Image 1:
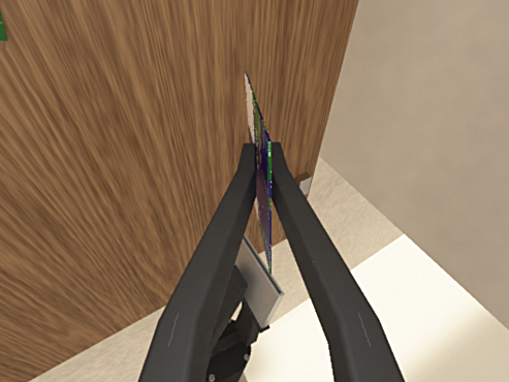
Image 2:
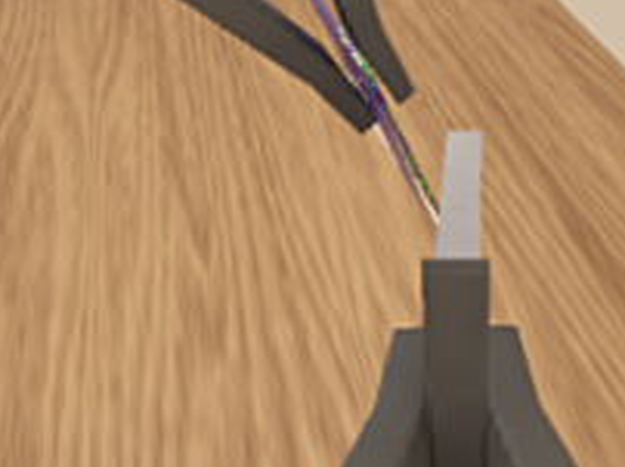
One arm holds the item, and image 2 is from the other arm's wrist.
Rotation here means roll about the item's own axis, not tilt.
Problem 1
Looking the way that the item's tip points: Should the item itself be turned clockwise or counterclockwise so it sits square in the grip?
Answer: clockwise

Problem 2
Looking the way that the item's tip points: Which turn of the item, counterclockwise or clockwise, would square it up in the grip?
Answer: clockwise

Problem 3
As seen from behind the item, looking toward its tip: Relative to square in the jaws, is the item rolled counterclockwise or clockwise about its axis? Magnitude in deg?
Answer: counterclockwise, 10 degrees

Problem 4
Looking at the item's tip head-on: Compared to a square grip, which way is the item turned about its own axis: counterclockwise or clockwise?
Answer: clockwise
